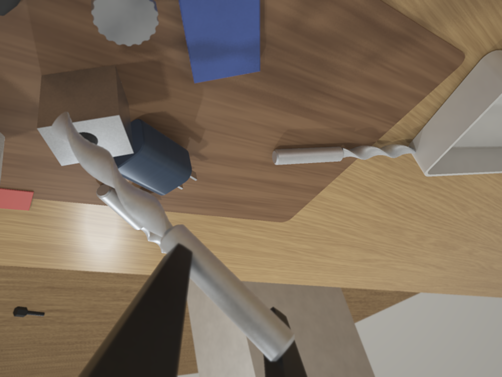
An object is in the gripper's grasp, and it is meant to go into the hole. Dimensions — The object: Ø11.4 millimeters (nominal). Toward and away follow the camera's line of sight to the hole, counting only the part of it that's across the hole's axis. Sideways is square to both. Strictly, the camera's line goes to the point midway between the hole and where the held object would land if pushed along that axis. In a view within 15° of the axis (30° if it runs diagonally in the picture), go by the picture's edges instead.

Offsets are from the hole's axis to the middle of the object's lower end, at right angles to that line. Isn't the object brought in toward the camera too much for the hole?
Yes

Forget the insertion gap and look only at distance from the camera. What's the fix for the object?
Move it away from the camera.

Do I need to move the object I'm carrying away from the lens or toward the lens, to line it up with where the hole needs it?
I need to move it away from the lens.

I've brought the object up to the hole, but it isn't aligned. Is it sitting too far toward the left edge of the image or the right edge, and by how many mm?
The left edge, 10.0 mm

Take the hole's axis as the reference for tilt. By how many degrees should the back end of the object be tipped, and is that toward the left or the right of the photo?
33.4°, toward the left.
